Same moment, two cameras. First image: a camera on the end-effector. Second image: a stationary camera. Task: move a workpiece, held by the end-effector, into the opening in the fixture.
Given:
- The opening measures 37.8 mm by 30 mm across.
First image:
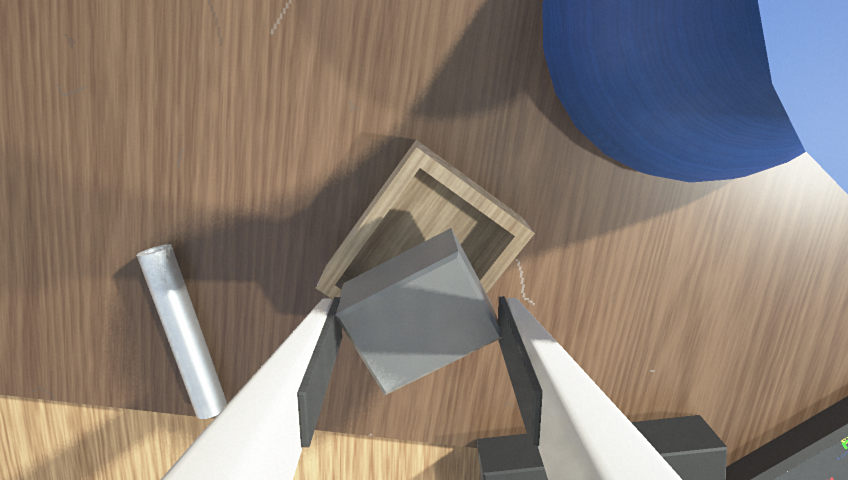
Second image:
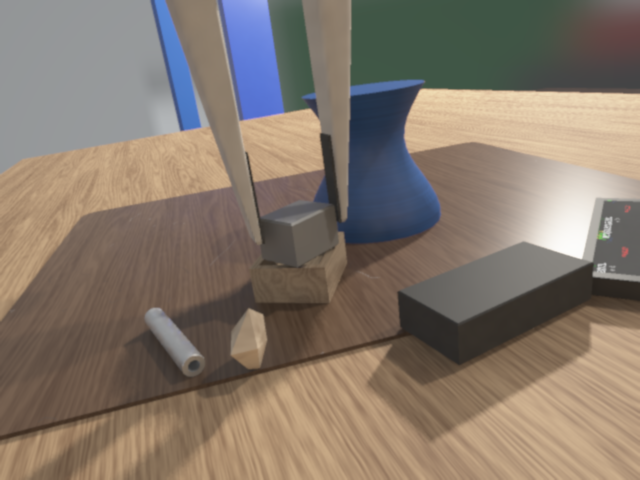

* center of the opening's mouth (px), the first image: [424, 261]
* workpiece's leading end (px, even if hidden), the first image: [418, 292]
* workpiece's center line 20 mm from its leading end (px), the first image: [420, 325]
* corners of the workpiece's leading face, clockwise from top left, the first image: [349, 283], [449, 231], [486, 300], [388, 348]
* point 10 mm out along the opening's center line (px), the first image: [424, 274]
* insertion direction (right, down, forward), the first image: [-0.02, -0.27, 0.96]
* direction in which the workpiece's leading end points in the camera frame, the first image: [-0.03, -0.27, 0.96]
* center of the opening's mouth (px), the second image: [299, 249]
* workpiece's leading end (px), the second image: [301, 252]
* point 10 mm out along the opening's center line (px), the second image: [296, 230]
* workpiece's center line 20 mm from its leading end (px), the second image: [296, 213]
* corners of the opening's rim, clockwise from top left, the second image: [282, 236], [335, 234], [319, 264], [258, 265]
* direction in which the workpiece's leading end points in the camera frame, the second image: [0.12, 0.93, 0.35]
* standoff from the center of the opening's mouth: 1 mm
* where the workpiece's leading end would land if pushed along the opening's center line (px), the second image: [301, 254]
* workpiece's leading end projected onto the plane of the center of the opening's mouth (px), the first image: [418, 290]
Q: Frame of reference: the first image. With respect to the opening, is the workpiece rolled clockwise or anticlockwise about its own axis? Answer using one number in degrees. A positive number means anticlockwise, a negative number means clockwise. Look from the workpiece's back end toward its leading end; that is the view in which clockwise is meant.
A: -26
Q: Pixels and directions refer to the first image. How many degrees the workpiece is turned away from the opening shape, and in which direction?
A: 26° clockwise
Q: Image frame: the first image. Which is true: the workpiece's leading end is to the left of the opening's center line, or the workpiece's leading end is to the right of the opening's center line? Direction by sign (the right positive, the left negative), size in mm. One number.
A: -2
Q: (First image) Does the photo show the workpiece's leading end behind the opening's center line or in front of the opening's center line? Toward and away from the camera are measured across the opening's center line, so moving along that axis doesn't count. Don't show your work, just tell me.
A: behind
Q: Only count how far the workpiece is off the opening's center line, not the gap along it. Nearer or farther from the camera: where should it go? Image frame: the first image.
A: nearer
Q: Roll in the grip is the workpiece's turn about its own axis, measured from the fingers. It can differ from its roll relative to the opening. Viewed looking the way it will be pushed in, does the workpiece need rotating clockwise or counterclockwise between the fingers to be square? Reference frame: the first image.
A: clockwise
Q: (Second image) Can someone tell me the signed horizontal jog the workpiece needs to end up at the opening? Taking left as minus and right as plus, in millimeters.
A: -1 mm
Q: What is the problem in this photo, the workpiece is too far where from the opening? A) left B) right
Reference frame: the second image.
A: B
